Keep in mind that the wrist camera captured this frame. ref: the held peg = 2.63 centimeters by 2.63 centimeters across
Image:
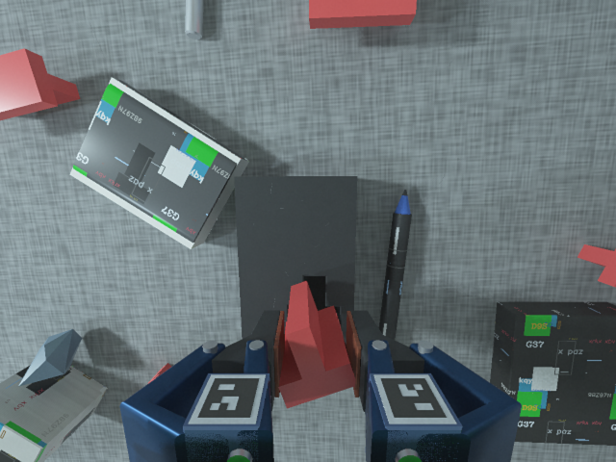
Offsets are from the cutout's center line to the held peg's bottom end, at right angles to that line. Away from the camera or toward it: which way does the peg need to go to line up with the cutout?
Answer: away

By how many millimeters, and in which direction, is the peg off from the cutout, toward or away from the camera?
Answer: 1.3 mm toward the camera

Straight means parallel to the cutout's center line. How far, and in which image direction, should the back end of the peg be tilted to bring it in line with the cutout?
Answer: 5° to the left

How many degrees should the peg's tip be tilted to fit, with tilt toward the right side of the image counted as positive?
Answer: 5°

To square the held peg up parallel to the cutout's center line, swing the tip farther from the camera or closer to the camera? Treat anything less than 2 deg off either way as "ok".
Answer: Closer

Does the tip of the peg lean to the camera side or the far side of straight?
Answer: It leans to the far side, by 3°.

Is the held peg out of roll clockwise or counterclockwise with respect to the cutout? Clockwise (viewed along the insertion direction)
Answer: Counterclockwise

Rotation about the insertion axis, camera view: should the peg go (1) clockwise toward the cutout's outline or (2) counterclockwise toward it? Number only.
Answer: 1
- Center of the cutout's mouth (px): (314, 302)
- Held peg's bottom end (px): (307, 306)
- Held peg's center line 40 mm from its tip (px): (309, 349)
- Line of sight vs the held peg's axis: 23 deg
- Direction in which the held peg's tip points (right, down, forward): [-0.02, -0.14, 0.99]
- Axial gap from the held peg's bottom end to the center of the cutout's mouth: 9.3 mm
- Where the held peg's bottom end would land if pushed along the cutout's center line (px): (308, 299)
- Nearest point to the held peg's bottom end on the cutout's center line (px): (314, 309)
